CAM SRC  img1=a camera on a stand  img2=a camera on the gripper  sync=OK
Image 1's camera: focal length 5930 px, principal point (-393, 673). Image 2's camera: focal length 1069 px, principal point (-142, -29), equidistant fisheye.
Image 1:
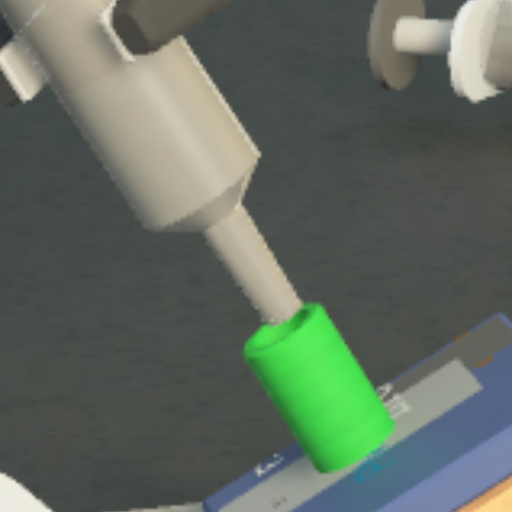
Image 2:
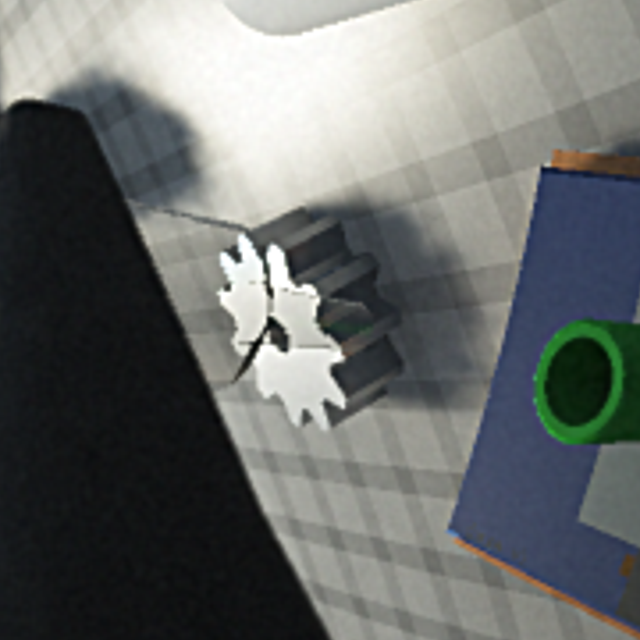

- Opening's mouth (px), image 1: (280, 327)
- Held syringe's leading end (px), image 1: (285, 315)
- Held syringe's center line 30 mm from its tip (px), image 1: (113, 57)
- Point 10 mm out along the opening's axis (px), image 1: (228, 245)
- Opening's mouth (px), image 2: (578, 381)
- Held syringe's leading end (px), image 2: (356, 327)
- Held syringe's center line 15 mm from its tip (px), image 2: (214, 307)
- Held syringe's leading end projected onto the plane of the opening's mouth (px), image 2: (410, 333)
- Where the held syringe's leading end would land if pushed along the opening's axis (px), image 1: (319, 369)

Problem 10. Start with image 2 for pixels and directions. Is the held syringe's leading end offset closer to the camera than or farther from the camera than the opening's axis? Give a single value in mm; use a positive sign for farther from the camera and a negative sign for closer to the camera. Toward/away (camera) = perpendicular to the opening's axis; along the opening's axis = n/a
19

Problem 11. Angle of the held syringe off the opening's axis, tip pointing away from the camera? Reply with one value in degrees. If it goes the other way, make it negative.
3

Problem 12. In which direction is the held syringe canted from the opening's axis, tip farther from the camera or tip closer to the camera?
Farther

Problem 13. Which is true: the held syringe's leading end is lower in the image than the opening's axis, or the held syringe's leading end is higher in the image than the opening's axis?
Higher

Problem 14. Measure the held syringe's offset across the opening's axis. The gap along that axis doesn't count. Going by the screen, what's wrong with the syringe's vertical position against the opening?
It's high
